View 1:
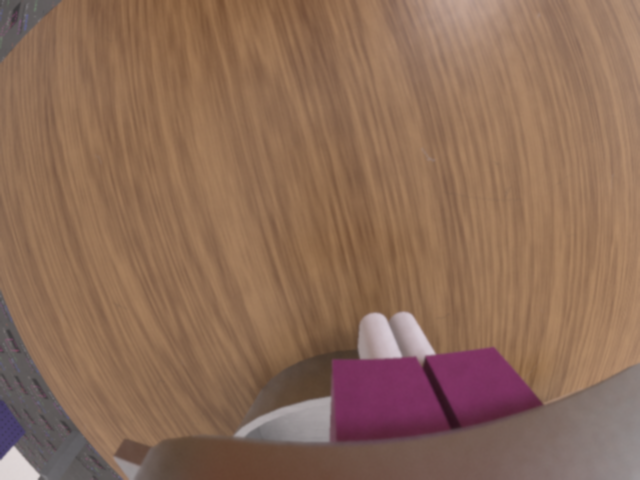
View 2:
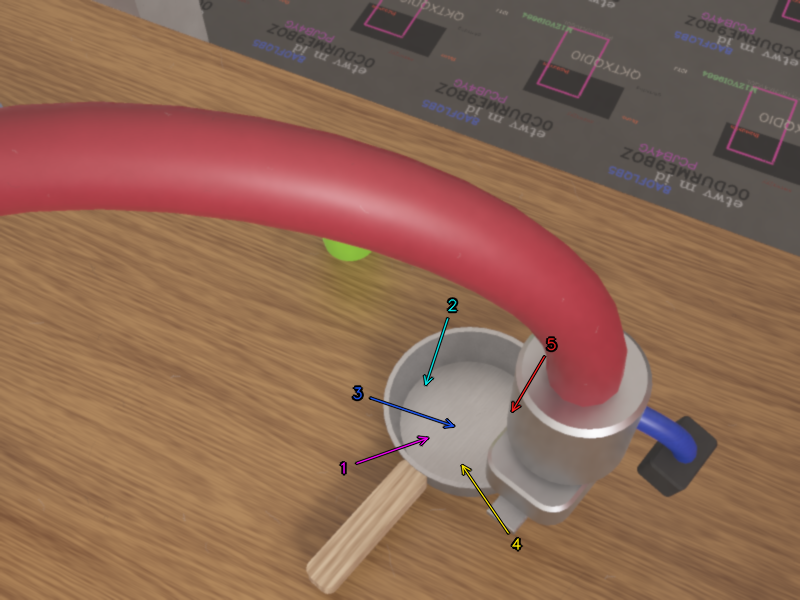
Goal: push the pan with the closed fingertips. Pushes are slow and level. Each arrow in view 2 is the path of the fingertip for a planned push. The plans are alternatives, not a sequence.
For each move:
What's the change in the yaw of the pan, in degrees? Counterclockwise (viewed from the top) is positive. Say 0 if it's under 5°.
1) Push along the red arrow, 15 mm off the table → -12
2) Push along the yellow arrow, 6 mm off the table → -6
